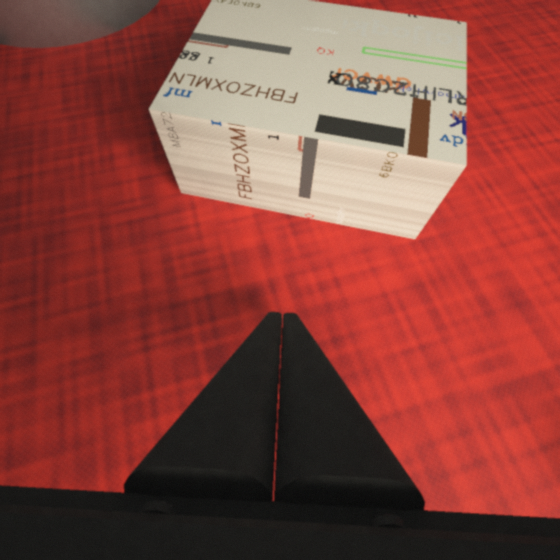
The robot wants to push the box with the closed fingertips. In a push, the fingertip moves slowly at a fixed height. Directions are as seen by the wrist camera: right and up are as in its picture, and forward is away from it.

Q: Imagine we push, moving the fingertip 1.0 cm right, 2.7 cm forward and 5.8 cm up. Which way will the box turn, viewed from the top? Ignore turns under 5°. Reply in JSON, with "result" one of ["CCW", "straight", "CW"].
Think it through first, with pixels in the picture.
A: The push goes from (282, 320) to (306, 173).
In the picture, it goes mostly up.
The center of mass is at (316, 112). Projected to the push's height, it's at (312, 138).
The push's line passes through the center of mass.
Pushing up, through the center of mass, slides it with almost no turn.
Answer: {"result": "straight"}
